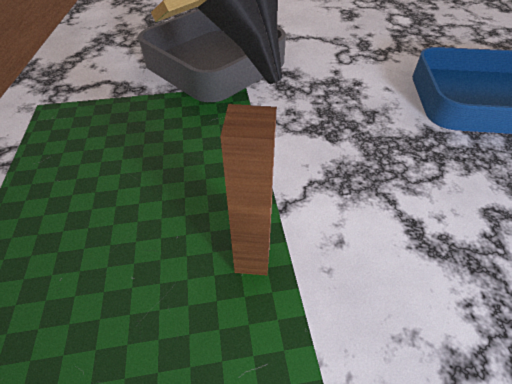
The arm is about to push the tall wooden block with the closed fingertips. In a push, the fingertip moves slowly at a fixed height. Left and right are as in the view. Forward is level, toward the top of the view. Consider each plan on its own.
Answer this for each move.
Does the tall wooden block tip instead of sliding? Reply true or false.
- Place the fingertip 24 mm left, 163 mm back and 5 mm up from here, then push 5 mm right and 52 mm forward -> true
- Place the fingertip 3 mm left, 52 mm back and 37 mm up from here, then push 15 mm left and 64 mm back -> true
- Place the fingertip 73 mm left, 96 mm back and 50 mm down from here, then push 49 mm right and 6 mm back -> false
